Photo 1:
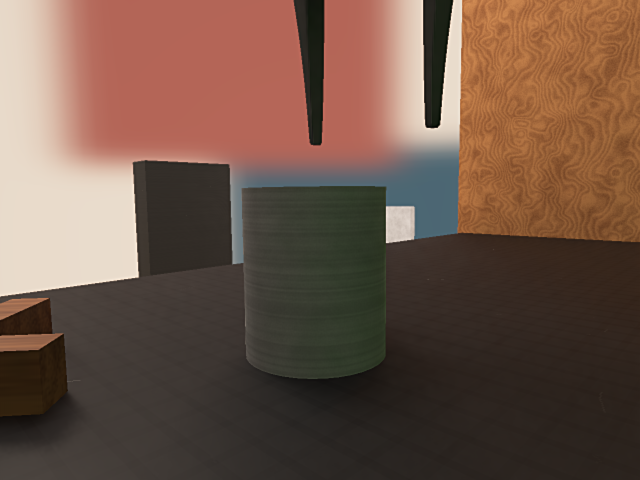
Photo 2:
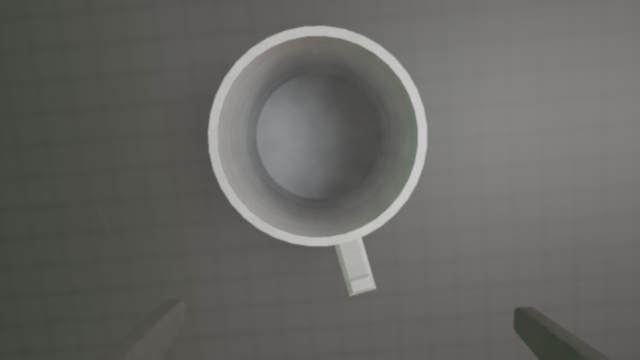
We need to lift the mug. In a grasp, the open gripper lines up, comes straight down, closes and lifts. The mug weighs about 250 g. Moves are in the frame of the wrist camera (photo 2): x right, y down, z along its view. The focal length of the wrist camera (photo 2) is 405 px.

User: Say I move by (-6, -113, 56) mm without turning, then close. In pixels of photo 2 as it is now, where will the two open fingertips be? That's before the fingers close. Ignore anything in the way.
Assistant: (213, 22) and (442, 27)

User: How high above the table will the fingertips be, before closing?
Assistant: 64 mm

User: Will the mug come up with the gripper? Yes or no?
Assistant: No
